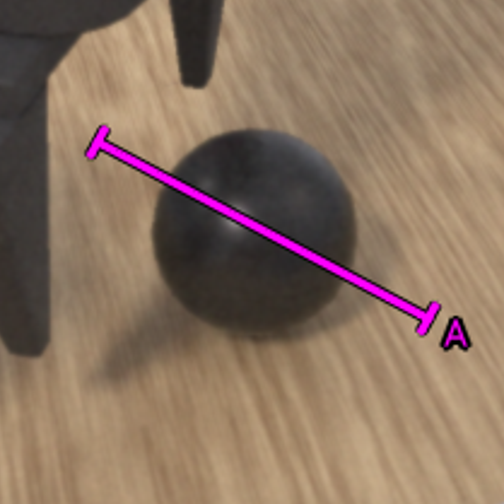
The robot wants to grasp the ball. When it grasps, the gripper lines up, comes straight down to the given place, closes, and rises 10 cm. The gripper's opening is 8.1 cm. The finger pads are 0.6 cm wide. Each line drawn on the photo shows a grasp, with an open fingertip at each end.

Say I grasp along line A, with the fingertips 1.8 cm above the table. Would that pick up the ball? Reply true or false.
true
